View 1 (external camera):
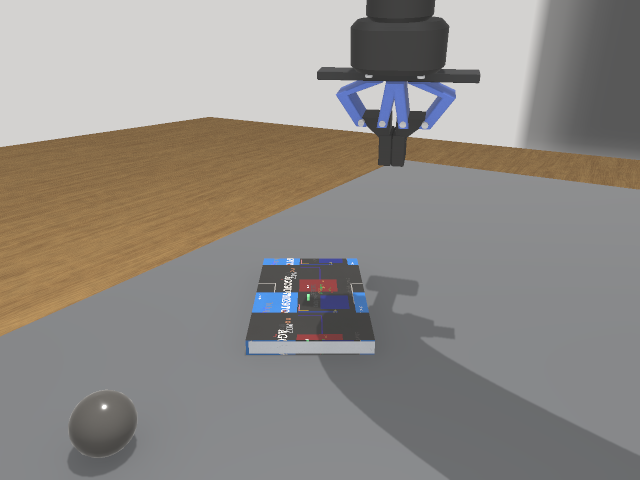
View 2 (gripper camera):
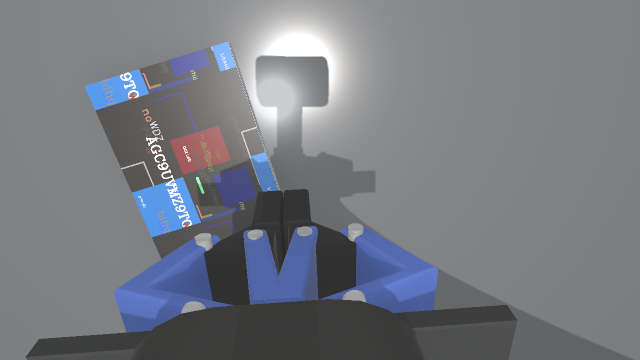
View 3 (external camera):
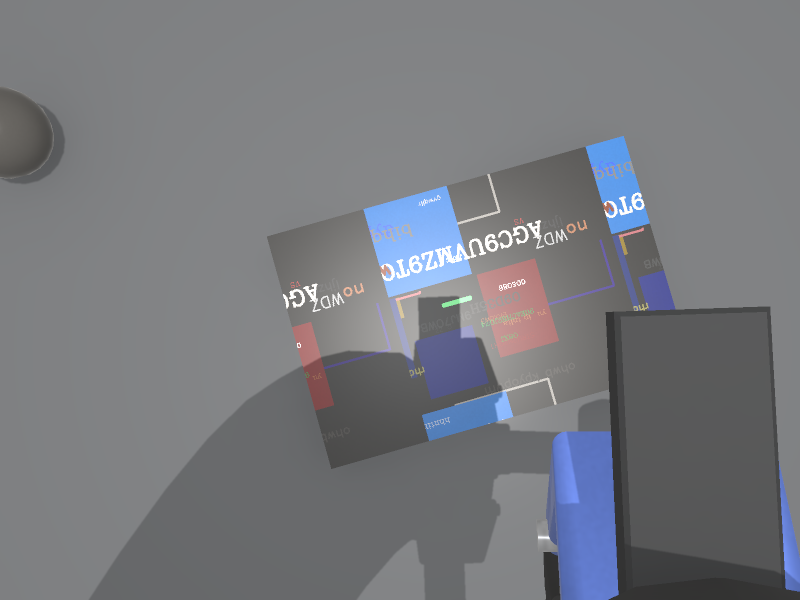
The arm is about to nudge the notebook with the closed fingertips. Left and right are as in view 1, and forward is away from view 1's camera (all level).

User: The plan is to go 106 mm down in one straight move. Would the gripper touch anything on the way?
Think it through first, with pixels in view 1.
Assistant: Path of the gripper's tip: [392, 160] to [383, 286]
Height above the table: 129 mm to 23 mm
Nothing is in the way.
Answer: No
